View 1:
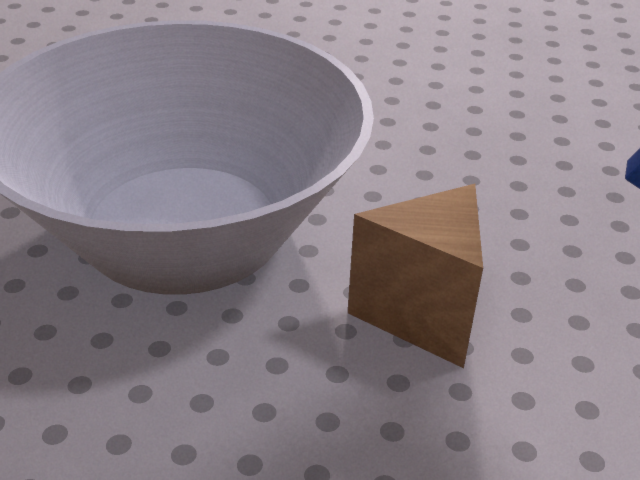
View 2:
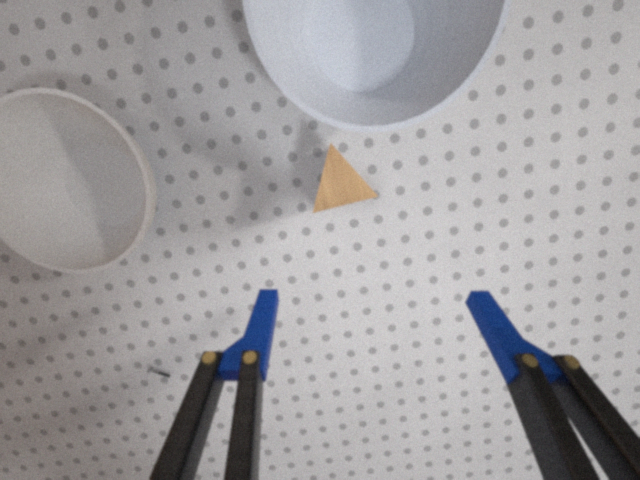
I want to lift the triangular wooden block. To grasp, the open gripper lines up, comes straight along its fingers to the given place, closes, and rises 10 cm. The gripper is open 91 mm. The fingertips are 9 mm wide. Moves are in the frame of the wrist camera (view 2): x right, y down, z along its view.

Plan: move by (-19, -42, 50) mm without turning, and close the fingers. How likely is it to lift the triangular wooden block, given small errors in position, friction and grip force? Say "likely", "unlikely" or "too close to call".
too close to call

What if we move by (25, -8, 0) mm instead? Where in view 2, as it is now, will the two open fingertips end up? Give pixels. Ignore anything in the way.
(329, 279) and (518, 281)

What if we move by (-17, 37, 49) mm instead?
(264, 335) and (401, 336)
